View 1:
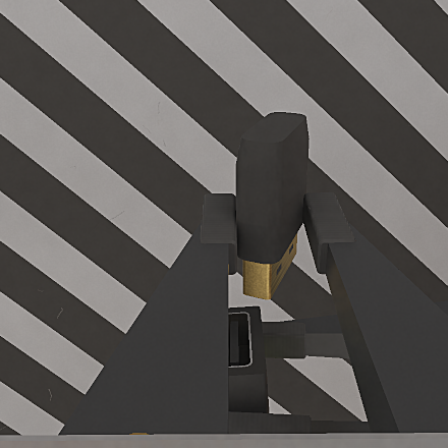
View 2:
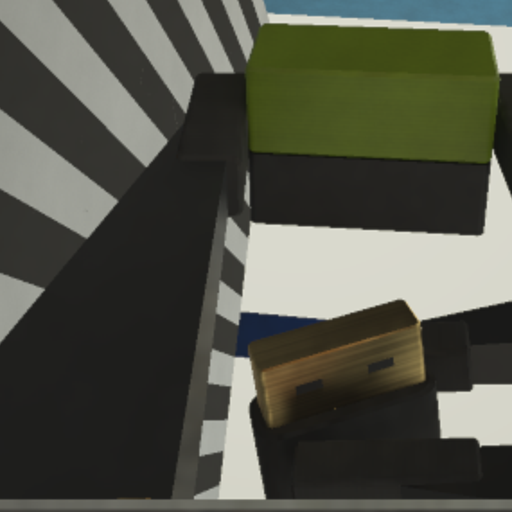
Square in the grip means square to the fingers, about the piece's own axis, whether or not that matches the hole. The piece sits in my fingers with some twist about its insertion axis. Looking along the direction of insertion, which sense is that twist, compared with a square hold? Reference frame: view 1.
Clockwise
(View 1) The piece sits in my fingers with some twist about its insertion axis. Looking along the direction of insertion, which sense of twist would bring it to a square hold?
Counterclockwise
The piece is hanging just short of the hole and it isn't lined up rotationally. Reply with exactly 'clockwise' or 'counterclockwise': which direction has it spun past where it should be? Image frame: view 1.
clockwise
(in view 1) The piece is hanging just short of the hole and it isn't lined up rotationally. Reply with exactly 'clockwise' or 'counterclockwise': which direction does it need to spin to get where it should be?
counterclockwise
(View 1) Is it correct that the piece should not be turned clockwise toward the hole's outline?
Yes
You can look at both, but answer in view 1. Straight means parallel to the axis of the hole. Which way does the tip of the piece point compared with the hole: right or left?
Left
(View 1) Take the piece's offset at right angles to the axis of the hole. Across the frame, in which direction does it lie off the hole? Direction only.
right
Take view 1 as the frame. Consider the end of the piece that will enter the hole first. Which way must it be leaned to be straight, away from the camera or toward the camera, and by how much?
Toward the camera, 8°
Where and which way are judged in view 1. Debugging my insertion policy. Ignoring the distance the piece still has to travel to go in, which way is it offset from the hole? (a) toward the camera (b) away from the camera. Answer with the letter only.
b
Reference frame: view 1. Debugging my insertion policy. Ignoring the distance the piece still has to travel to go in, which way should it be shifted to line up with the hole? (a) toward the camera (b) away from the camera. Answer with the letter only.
a
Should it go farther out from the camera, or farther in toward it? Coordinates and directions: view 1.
Farther in toward the camera, 4 mm.
